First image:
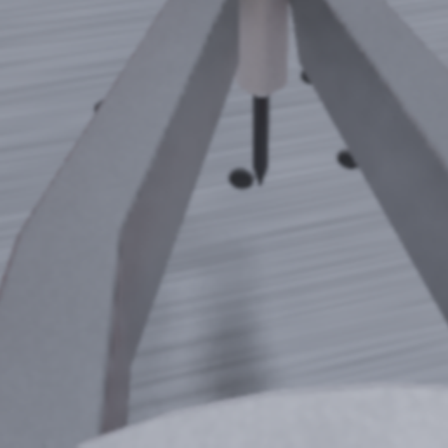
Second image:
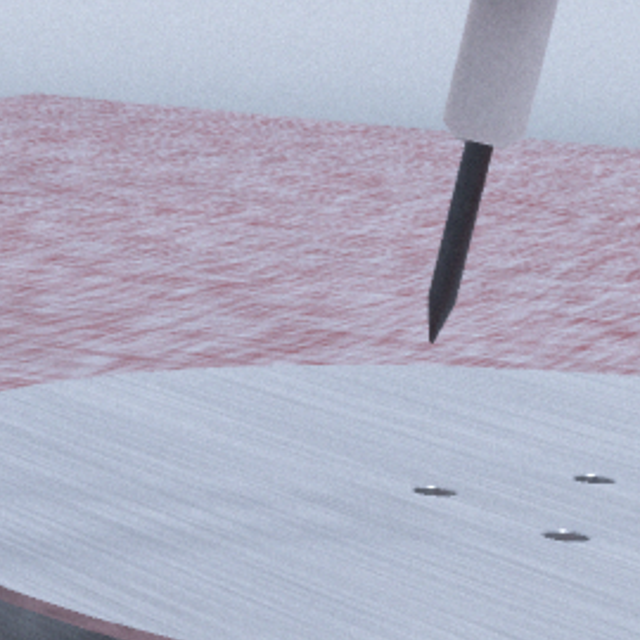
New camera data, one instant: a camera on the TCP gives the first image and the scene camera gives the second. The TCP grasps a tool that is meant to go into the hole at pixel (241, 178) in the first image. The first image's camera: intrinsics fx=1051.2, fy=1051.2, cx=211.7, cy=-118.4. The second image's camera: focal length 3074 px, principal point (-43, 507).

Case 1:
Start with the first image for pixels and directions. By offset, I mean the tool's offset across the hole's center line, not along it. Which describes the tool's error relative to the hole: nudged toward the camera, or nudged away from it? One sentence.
It's nudged toward the camera.

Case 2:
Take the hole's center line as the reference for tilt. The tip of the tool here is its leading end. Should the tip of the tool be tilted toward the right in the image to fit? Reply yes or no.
no

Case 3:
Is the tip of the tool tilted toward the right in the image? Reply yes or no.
yes

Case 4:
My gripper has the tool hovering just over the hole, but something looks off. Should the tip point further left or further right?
Further left.

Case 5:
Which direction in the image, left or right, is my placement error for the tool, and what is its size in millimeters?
Right, 4.3 mm

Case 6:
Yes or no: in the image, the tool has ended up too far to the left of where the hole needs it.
No

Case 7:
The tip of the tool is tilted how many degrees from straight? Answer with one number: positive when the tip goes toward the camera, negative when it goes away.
+10.9°

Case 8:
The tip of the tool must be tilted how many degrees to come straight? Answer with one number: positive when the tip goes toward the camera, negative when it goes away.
-10.9°

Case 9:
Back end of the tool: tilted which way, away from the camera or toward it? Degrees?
Away from the camera, 10.9°
